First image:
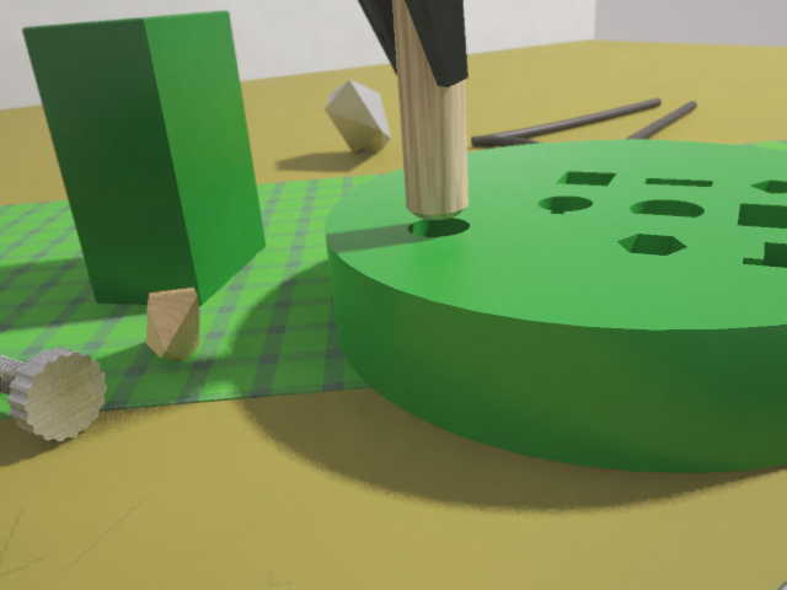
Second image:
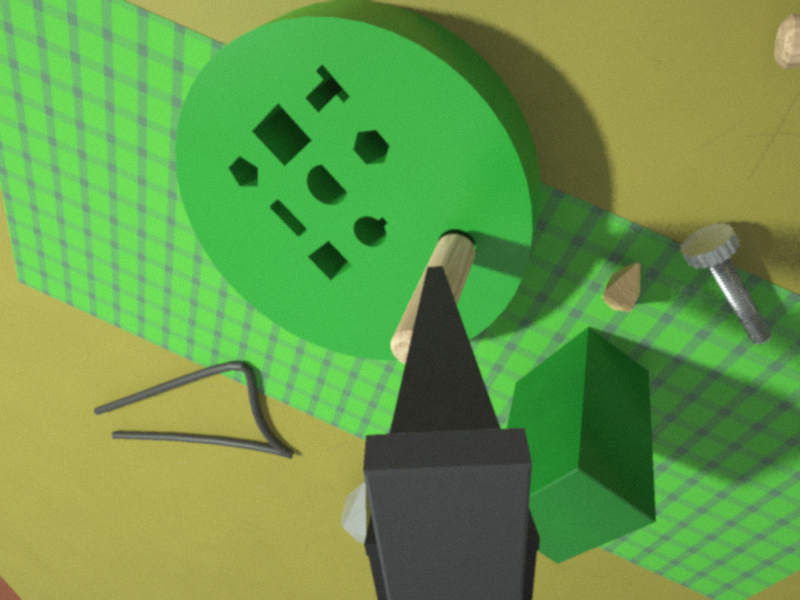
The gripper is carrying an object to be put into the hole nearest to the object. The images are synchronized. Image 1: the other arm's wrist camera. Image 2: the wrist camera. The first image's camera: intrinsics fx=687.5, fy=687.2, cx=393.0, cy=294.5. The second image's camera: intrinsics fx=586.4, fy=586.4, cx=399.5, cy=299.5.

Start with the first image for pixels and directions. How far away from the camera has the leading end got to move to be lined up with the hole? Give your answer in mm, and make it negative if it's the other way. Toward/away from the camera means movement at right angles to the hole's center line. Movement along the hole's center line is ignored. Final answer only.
1.6
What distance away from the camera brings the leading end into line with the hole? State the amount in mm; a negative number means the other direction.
1.6
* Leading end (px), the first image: (437, 213)
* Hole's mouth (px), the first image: (438, 226)
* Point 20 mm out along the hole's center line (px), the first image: (434, 146)
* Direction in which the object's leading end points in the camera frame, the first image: [0.07, 0.91, 0.40]
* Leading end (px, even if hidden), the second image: (456, 248)
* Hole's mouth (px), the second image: (457, 246)
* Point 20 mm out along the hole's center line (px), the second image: (445, 274)
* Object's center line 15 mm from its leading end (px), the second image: (447, 269)
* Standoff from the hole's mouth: 4.1 mm
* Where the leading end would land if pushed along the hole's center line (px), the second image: (459, 243)
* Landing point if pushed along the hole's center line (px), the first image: (438, 228)
